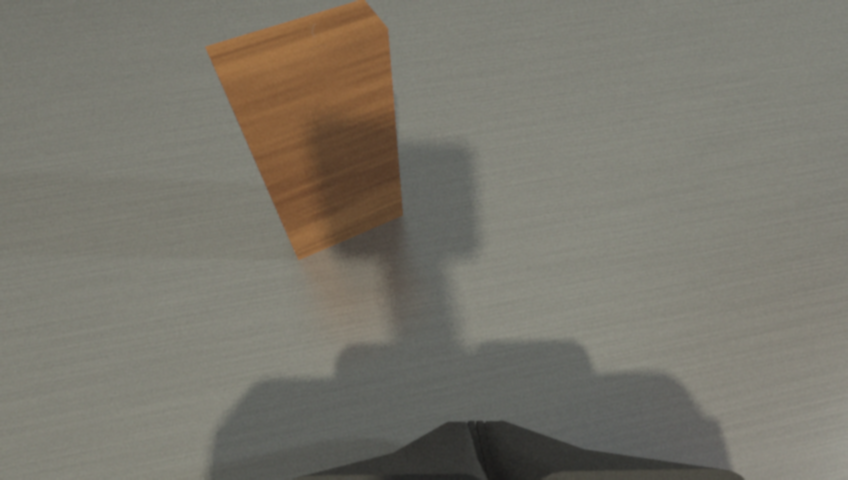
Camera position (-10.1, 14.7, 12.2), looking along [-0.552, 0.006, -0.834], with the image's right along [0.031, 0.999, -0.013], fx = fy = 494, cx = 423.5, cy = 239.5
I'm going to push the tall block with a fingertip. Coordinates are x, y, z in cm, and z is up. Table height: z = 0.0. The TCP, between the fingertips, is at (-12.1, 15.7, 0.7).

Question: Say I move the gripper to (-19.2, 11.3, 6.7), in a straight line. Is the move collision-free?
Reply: No

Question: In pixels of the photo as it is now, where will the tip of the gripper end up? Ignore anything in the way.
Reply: (236, 14)

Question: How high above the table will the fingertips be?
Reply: 6.7 cm

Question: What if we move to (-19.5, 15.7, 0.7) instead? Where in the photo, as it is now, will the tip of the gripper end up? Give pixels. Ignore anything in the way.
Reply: (453, 189)

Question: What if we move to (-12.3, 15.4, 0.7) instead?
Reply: (459, 445)

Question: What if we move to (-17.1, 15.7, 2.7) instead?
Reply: (463, 214)
